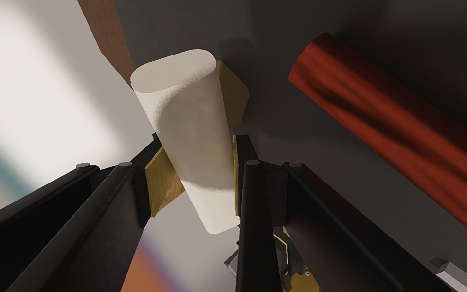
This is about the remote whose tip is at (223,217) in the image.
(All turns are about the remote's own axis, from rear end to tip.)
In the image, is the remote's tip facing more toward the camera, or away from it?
away
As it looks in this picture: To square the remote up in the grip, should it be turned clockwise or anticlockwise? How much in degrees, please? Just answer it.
clockwise, 20°
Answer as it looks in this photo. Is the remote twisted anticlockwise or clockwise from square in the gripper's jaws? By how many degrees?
anticlockwise, 20°
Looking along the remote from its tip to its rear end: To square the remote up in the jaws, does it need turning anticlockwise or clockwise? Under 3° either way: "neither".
anticlockwise
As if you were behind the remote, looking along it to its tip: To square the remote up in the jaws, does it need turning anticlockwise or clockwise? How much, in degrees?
clockwise, 20°
